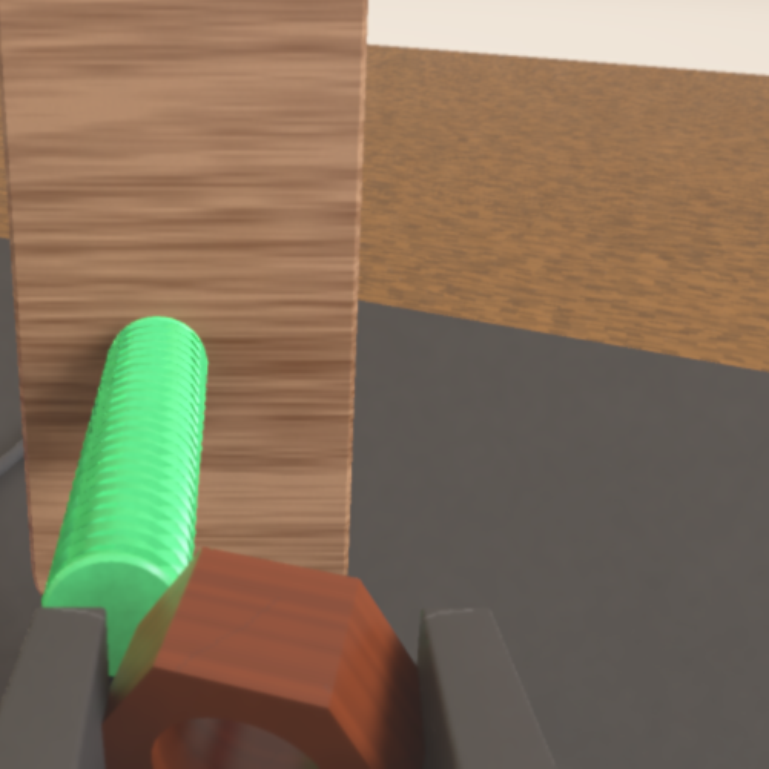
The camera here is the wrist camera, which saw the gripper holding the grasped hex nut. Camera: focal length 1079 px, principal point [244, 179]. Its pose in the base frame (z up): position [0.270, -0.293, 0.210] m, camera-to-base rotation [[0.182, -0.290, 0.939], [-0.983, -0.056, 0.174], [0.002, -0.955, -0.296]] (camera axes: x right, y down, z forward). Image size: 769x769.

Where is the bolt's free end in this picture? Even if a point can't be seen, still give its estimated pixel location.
[113, 619]

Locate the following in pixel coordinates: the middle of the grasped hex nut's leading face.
[281, 654]

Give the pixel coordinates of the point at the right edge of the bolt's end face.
[182, 623]

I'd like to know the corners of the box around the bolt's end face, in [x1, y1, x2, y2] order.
[45, 561, 181, 675]

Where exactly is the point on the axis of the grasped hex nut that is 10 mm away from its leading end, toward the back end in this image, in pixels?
[253, 747]

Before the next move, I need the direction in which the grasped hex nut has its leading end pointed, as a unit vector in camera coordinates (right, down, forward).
[0.28, -0.46, 0.85]

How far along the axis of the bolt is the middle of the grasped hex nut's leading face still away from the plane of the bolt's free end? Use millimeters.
8.4 mm

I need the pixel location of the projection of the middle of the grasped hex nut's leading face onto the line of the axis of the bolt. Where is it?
[103, 678]

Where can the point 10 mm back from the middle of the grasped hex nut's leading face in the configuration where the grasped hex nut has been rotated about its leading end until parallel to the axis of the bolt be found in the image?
[285, 735]

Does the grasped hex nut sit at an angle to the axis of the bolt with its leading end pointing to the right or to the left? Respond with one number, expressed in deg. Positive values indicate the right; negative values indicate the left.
15

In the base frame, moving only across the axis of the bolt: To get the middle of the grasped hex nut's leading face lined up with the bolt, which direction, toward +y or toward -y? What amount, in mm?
+y, 17.1 mm

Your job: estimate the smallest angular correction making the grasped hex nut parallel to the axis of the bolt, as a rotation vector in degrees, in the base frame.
[-2, 11, 16]

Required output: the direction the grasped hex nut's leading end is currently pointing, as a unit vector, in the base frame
[0.98, -0.10, 0.19]

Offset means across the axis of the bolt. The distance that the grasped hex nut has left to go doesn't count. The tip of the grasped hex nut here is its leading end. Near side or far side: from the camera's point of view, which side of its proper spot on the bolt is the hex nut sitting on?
Near side

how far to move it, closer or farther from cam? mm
farther, 4.0 mm

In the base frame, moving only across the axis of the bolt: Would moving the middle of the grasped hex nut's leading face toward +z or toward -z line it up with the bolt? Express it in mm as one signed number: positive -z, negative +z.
2.9

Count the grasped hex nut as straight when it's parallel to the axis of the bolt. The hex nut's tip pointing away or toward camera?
toward

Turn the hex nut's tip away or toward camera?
away

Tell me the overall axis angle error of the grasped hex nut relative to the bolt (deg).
19 degrees
